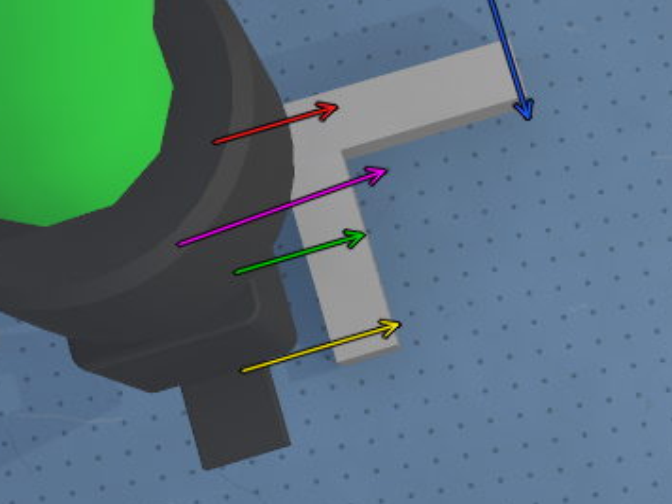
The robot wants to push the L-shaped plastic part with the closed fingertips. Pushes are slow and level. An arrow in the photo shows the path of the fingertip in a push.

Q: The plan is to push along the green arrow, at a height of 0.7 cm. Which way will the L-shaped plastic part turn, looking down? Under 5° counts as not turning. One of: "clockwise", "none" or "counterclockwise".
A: counterclockwise
